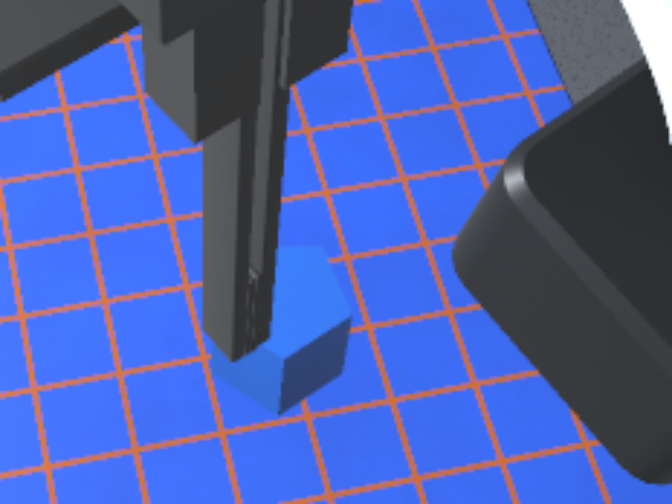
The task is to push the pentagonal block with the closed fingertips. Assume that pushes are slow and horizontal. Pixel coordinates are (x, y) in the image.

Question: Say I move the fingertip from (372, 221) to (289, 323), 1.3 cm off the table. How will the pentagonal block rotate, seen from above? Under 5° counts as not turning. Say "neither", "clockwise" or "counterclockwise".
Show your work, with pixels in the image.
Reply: In the image, it goes mostly down.
The center of mass is at (279, 326). Projected to the push's height, it's at (278, 339).
The push's line passes through the center of mass.
Pushing down, through the center of mass, slides it with almost no turn.
Answer: neither
